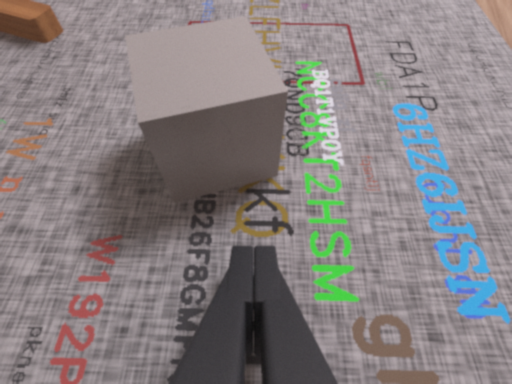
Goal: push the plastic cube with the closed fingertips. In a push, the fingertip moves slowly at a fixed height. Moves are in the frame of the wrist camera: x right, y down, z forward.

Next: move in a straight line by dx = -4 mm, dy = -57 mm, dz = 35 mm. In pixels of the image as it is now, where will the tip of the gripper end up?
(245, 140)

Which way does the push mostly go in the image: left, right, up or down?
up

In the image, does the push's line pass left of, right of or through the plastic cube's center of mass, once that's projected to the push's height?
Right of it

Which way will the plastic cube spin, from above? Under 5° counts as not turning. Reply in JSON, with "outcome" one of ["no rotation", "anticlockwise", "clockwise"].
{"outcome": "anticlockwise"}
